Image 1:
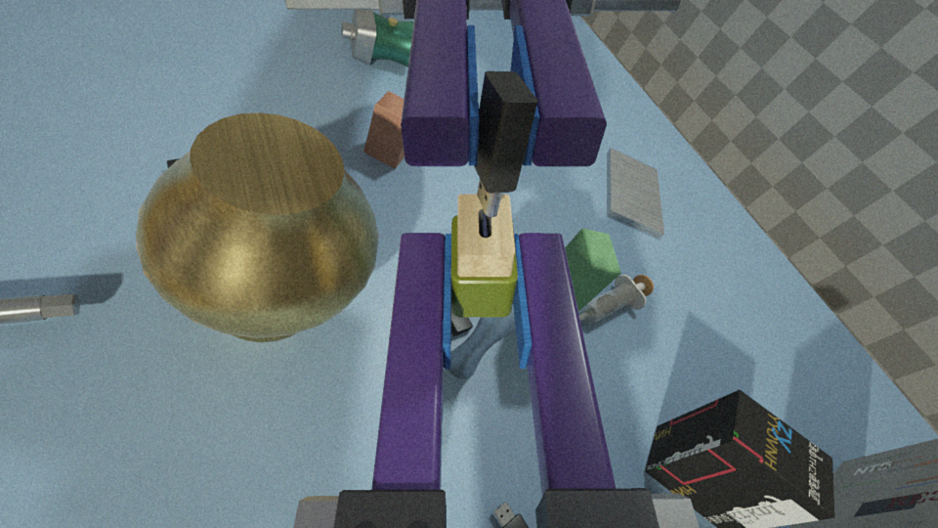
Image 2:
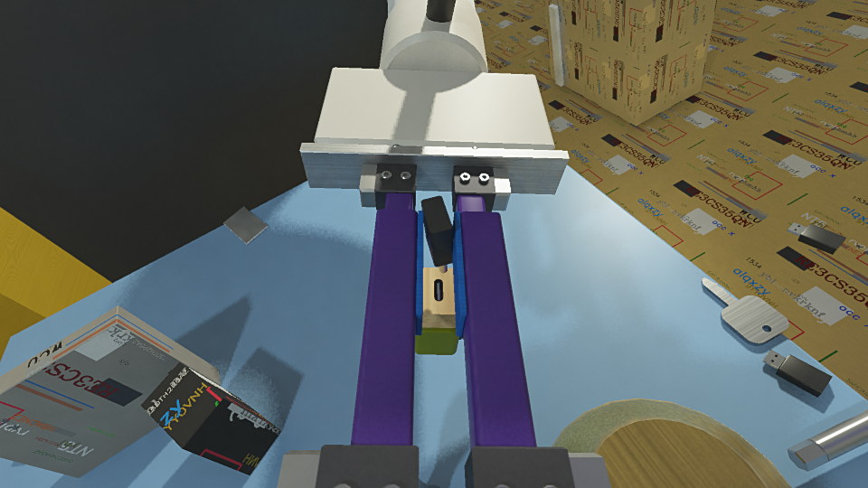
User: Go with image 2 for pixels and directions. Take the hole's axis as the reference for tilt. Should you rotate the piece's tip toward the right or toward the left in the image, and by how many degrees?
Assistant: Toward the left, 5.7°
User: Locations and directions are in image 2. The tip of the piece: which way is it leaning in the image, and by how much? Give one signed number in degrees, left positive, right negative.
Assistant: -5.7°
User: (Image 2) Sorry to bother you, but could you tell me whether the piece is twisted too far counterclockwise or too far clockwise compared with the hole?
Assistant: Counterclockwise
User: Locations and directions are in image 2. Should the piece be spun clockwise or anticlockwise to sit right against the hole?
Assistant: clockwise
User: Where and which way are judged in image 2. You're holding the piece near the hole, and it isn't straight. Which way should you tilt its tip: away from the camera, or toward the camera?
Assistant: toward
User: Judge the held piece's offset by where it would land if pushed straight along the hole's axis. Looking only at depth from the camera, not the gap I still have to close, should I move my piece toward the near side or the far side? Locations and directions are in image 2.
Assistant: Toward the near side.
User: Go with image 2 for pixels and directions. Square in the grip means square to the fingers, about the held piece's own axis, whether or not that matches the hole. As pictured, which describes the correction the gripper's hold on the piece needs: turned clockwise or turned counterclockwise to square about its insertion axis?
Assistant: It needs to be turned clockwise.
